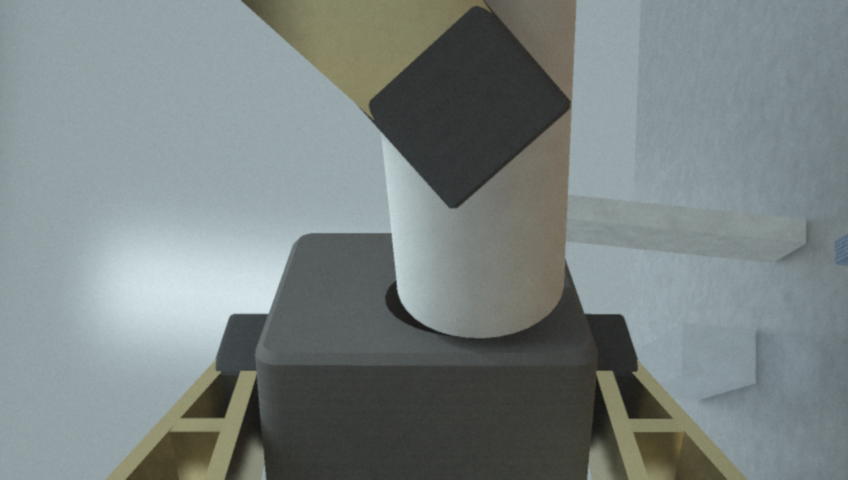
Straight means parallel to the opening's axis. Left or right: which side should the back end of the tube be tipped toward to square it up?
Right

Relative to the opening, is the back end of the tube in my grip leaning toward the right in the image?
No

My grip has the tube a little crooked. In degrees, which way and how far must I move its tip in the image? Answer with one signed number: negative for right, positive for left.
3°

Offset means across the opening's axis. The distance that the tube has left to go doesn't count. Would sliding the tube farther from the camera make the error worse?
No

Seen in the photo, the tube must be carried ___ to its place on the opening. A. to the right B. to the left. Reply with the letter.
B

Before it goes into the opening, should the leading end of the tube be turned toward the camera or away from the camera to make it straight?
toward

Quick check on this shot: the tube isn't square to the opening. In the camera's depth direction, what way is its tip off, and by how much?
Away from the camera, 15°
